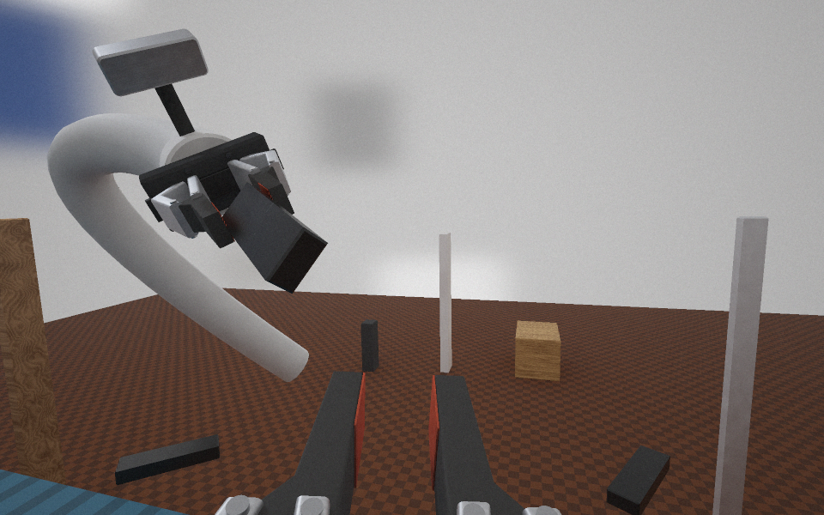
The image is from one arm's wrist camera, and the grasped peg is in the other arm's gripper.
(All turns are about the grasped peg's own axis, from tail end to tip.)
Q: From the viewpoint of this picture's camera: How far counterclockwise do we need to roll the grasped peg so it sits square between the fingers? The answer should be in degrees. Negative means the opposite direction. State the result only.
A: -31
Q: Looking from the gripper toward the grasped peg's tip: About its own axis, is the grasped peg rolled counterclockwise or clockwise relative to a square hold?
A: Clockwise
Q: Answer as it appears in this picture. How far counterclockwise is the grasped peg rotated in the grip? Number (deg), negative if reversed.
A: 31
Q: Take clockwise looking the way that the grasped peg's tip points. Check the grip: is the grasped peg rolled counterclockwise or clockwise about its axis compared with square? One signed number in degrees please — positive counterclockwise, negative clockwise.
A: -31
